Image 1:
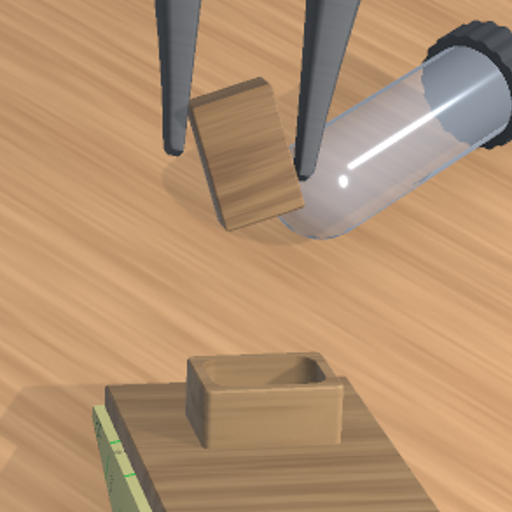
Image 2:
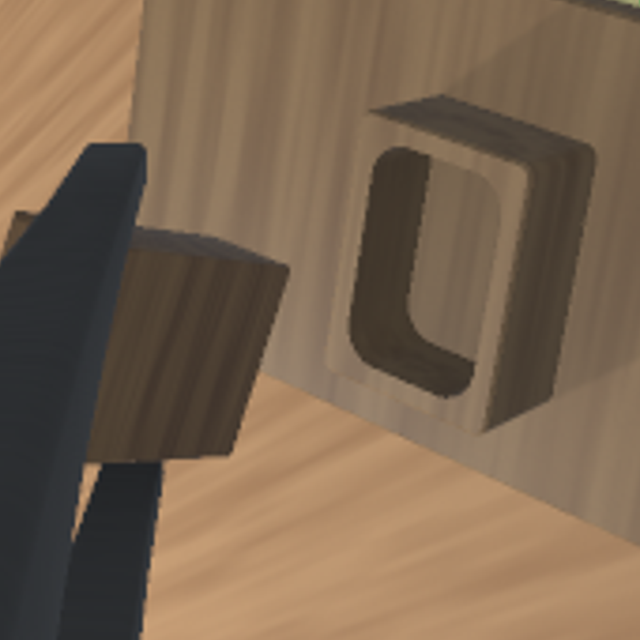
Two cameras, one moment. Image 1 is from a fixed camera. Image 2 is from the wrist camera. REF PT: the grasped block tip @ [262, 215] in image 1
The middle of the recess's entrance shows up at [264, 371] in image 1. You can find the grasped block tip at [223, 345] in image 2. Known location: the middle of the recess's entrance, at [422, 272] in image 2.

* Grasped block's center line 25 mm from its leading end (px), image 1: [231, 107]
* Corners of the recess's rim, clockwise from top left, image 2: [377, 136], [507, 183], [467, 409], [343, 354]
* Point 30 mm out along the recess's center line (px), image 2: [236, 337]
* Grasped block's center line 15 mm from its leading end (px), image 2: [124, 341]
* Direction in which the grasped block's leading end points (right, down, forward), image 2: [0.44, 0.13, 0.89]
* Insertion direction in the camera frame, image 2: [0.56, -0.13, 0.82]
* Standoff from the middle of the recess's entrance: 35 mm
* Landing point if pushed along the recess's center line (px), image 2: [443, 267]
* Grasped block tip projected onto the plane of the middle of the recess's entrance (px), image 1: [255, 367]
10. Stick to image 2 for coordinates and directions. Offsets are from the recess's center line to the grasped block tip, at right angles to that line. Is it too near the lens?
Yes
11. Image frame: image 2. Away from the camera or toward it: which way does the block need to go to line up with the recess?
away
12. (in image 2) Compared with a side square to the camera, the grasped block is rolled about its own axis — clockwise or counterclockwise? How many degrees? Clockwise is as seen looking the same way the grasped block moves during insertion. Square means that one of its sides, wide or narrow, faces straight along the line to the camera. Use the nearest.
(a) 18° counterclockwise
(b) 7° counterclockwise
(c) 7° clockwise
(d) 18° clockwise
d
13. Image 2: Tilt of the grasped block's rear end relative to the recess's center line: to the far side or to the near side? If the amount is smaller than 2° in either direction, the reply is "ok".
Near side
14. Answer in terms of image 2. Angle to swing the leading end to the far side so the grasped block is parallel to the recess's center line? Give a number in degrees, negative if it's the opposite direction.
-13
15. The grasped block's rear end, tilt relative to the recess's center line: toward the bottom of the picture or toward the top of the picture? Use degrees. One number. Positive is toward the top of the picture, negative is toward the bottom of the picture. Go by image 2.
12
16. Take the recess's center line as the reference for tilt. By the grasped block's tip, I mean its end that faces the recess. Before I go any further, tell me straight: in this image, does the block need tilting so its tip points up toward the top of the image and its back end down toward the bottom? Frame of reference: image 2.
Yes
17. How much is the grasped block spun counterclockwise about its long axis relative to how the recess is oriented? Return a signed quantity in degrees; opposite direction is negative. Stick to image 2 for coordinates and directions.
0
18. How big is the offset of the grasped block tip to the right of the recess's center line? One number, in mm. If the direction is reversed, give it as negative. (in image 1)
-2
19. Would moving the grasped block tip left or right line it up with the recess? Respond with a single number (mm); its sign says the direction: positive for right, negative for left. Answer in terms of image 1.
2
